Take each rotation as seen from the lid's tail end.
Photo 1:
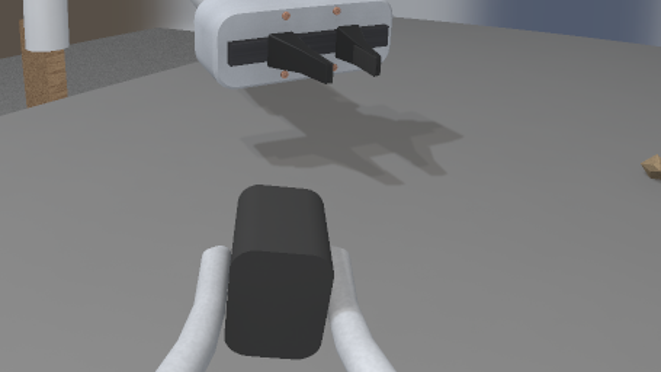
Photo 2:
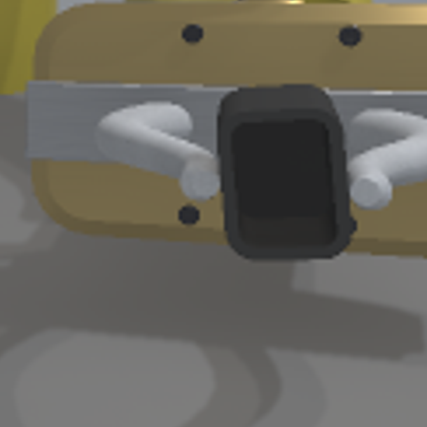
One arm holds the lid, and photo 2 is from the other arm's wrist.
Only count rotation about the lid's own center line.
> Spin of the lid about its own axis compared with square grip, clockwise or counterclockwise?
clockwise
